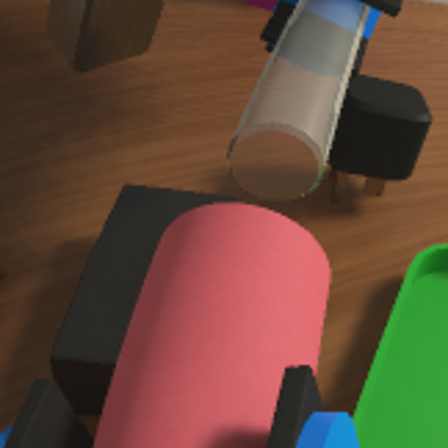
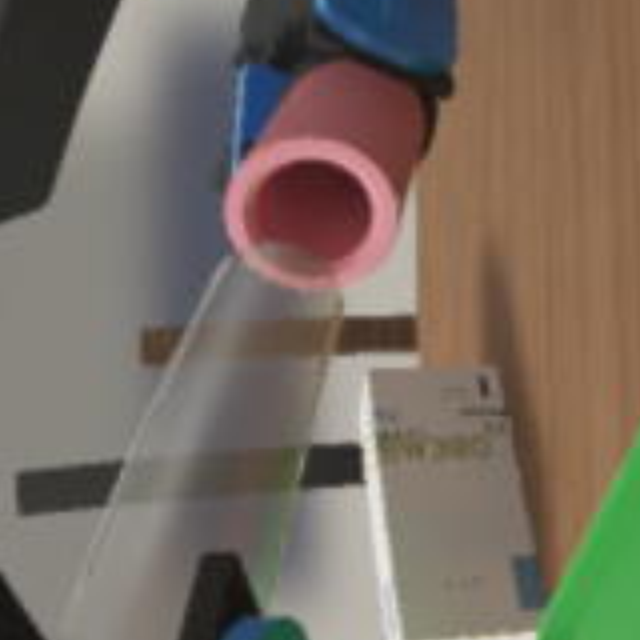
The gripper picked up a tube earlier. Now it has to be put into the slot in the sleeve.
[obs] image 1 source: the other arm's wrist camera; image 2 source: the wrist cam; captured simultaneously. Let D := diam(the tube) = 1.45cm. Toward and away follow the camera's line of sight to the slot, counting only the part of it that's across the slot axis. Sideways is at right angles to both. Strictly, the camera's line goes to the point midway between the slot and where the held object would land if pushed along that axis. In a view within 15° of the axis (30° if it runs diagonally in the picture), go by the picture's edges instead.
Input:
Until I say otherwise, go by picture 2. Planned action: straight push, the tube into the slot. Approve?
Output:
Yes. It's lined up and straight, so guide it straight in.
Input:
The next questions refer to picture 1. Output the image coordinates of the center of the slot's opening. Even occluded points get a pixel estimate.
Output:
(243, 267)
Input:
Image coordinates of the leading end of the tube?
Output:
(273, 167)
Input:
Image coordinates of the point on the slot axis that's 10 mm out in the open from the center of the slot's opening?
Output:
(259, 211)
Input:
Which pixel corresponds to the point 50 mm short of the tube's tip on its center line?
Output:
(329, 18)
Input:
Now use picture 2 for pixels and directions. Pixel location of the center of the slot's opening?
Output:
(311, 217)
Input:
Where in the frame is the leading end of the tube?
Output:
(277, 297)
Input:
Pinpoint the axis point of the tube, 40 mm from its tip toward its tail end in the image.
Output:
(179, 584)
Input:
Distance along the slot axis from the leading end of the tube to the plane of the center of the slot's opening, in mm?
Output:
19 mm
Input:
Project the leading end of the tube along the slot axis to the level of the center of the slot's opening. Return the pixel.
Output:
(311, 217)
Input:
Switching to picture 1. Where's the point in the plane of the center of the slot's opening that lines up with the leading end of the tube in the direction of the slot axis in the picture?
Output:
(243, 267)
